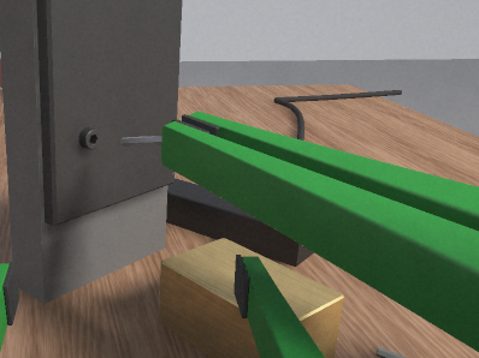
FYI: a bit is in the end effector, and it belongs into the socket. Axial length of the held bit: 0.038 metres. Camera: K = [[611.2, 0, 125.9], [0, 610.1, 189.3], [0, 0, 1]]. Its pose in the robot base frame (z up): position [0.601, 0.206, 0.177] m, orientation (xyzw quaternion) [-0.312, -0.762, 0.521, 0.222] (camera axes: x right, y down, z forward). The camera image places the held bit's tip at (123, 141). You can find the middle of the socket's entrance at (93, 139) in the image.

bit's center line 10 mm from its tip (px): (142, 141)
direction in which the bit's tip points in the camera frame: [-0.69, -0.03, 0.72]
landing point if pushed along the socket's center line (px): (100, 135)
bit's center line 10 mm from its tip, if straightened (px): (143, 148)
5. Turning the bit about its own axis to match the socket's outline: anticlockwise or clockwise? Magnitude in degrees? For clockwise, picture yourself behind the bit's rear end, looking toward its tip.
Hard to tell from this view: probably between 25 degrees clockwise and 19 degrees anticlockwise. I'd look again from closer, or from another side.
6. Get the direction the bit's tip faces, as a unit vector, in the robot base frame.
[0.00, -0.97, -0.24]
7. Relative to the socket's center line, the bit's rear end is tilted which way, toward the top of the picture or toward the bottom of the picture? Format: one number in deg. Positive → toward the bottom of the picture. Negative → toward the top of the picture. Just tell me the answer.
-13
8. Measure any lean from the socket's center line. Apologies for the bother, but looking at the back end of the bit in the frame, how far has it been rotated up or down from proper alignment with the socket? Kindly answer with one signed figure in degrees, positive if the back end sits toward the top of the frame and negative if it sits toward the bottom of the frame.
+13°
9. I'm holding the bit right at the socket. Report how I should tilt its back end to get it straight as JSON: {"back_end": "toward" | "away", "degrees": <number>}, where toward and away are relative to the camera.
{"back_end": "away", "degrees": 6}
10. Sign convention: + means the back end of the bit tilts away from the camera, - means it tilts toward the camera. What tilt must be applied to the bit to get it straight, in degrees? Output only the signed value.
+6
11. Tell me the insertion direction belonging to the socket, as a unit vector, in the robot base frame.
[0.00, -1.00, 0.00]
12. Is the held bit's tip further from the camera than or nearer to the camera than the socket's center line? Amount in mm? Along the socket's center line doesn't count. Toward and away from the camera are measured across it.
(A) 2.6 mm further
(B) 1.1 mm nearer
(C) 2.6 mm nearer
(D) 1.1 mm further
A
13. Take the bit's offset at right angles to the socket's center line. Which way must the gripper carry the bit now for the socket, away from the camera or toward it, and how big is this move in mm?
Toward the camera, 2.6 mm.
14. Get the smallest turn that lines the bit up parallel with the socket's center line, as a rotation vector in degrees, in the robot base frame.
[-14, 0, 0]
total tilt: 14 degrees
